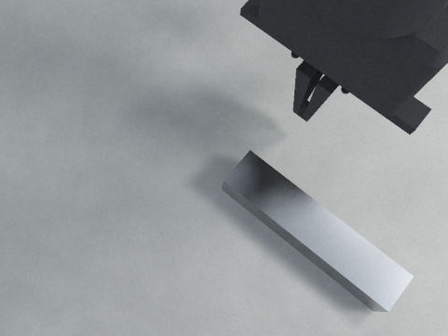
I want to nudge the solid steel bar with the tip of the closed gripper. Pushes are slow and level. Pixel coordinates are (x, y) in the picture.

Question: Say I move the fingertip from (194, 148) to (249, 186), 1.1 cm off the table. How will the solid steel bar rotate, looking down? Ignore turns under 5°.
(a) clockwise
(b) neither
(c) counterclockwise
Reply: b

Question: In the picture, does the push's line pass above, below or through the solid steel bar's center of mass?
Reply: Through it

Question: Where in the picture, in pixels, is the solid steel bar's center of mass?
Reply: (311, 230)

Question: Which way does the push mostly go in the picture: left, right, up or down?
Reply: right
